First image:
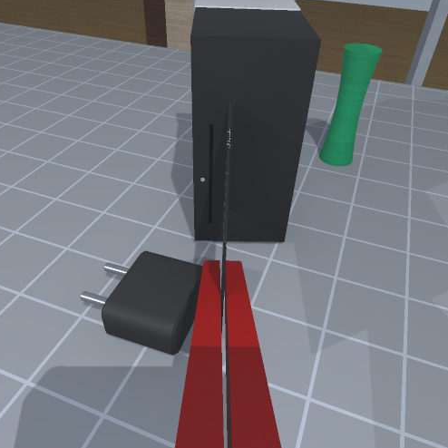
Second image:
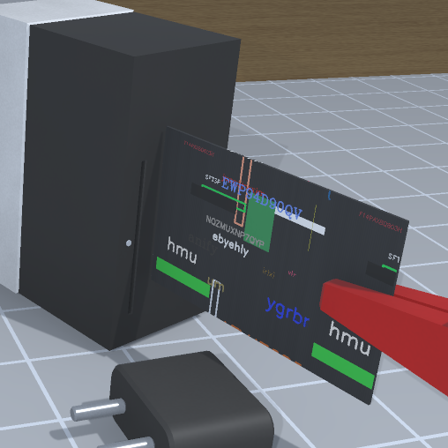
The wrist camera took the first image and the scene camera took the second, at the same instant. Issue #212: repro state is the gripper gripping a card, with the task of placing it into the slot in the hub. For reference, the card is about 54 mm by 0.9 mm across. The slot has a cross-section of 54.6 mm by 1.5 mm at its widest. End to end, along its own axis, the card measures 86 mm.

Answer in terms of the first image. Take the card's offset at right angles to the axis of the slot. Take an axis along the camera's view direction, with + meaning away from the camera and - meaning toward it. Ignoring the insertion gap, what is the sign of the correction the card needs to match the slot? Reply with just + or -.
+

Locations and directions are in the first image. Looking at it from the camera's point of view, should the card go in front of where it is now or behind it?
behind

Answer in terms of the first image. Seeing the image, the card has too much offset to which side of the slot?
The right

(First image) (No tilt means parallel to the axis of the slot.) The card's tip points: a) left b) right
b

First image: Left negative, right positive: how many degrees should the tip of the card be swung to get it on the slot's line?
-3°
